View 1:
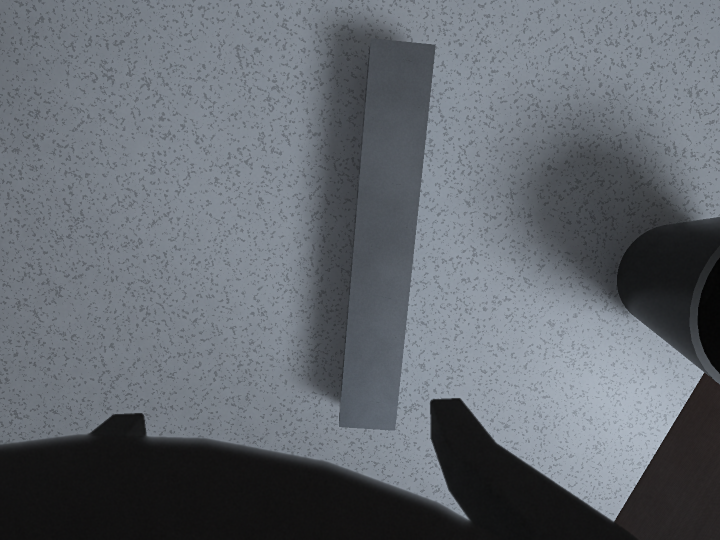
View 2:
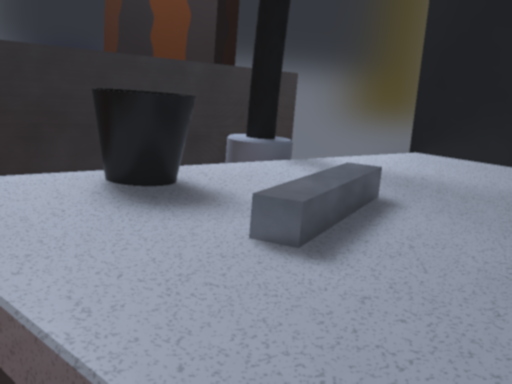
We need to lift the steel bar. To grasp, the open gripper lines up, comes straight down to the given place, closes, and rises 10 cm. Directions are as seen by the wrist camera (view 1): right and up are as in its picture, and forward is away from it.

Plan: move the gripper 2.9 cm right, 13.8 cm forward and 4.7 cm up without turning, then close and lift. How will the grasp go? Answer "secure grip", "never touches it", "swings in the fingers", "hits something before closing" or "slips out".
never touches it

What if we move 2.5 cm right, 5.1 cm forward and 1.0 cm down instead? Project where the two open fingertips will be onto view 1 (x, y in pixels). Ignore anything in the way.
(297, 409) and (482, 400)

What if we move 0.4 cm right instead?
(164, 433) and (447, 420)
